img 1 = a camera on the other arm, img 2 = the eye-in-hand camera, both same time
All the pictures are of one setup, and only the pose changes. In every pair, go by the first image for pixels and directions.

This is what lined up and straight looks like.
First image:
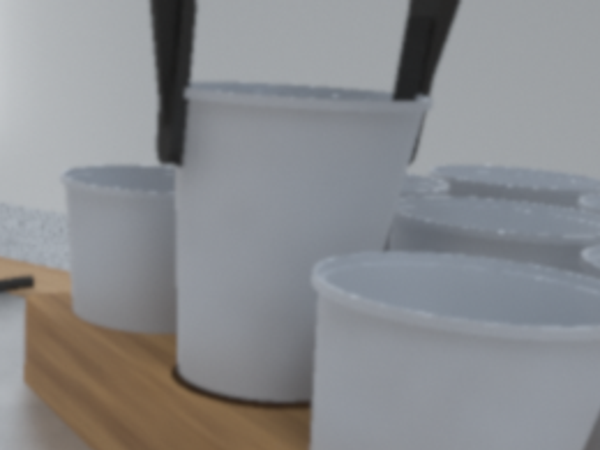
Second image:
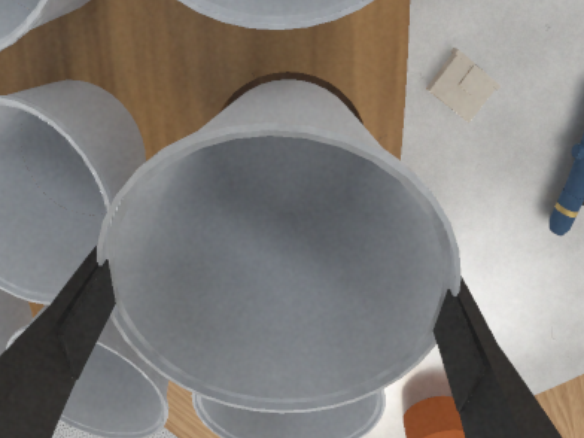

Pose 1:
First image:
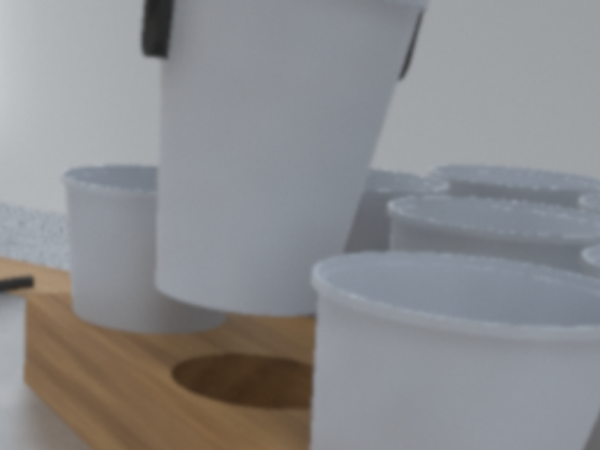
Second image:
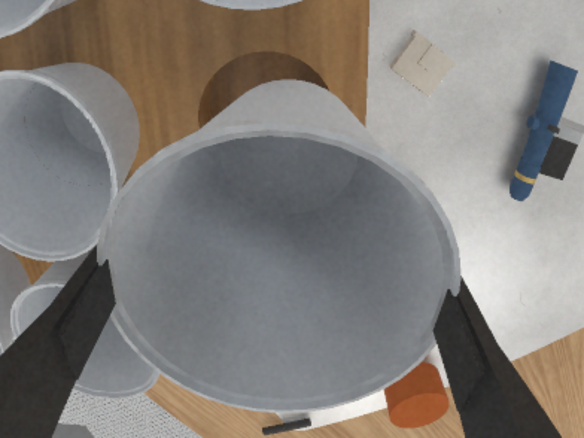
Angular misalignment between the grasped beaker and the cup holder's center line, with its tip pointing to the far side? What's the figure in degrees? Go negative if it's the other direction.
-1

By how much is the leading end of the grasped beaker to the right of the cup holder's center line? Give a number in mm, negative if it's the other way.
-8
